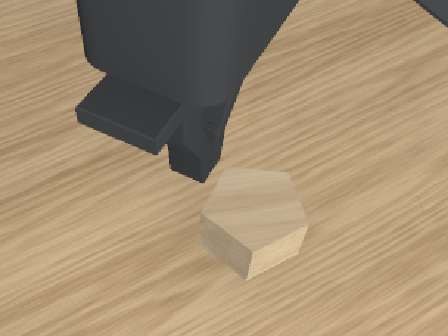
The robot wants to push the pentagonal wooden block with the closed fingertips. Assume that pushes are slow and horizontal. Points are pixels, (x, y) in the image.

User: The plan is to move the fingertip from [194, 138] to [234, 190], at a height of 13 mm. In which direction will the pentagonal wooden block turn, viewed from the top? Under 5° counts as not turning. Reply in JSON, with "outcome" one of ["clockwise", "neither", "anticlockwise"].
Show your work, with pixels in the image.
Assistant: In the image, it goes mostly down.
The center of mass is at [252, 220]. Projected to the push's height, it's at [253, 215].
The push's line passes through the center of mass.
Pushing down, through the center of mass, slides it with almost no turn.
Answer: {"outcome": "neither"}
